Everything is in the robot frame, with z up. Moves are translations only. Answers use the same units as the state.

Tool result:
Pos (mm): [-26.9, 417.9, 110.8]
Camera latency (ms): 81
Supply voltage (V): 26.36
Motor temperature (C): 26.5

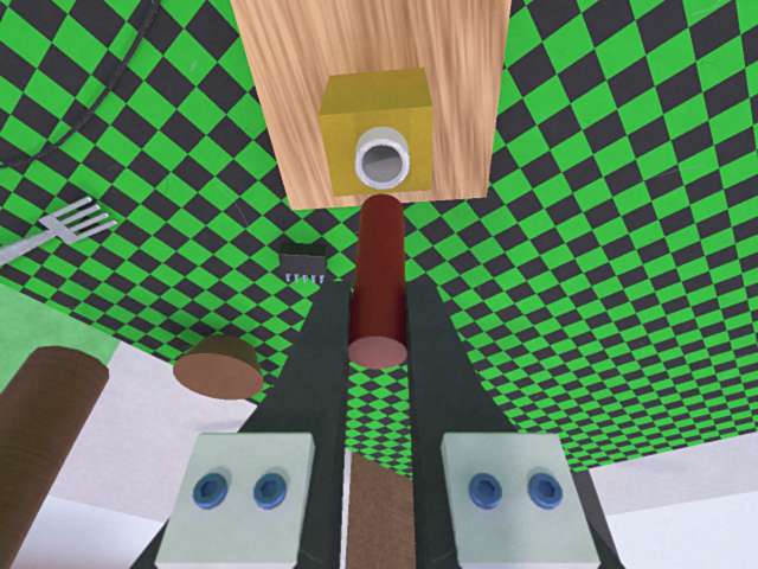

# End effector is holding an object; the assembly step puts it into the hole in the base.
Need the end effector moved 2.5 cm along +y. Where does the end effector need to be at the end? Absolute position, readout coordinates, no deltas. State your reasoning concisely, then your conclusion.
Now at [-26.9, 417.9, 110.8]
Move by [0.0, 25.0, 0.0]
x: -26.9 + 0.0 = -26.9
y: 417.9 + 25.0 = 442.9
z: 110.8 + 0.0 = 110.8
Final answer: [-26.9, 442.9, 110.8]
